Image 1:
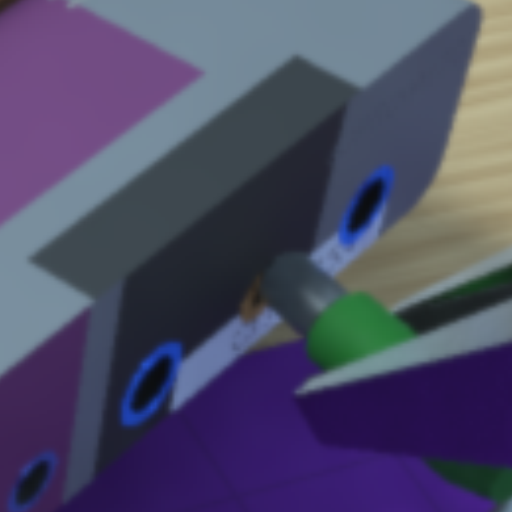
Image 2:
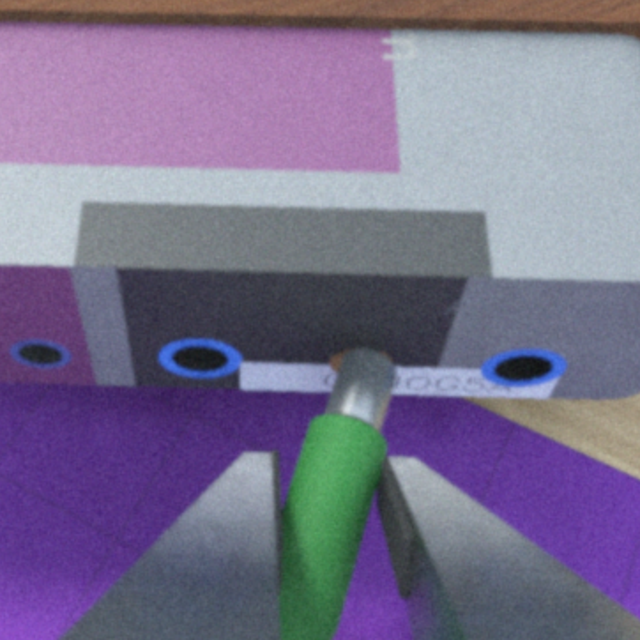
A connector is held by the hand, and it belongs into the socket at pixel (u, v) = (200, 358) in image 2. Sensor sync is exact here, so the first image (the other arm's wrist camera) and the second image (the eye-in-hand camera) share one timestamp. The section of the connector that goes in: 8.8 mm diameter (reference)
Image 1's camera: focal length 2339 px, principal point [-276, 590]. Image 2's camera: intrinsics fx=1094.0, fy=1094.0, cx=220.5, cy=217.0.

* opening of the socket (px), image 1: [151, 384]
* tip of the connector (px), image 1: [277, 272]
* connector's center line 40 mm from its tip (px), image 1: [467, 438]
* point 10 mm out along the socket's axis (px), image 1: [210, 420]
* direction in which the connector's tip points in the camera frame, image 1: [-0.48, -0.63, 0.61]
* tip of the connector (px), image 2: [371, 359]
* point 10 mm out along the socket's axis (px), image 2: [197, 416]
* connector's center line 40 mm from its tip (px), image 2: [298, 602]
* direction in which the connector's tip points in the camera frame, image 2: [0.33, -0.74, 0.58]
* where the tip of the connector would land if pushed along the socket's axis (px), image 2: [371, 353]
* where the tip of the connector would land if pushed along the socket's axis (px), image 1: [271, 269]

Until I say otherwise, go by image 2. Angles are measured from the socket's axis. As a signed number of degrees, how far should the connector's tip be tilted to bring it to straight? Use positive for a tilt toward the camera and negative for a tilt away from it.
+4.1°

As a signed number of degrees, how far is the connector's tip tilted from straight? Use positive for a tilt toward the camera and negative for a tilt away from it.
-4.1°

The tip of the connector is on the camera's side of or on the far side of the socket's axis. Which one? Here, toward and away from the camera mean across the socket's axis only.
camera's side

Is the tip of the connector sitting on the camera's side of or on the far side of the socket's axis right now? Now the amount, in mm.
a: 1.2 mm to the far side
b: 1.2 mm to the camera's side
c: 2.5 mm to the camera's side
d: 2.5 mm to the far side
c

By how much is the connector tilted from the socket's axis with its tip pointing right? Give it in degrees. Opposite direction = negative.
+16.7

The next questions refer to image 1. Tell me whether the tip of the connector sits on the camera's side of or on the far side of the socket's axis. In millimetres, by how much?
far side, 16.0 mm
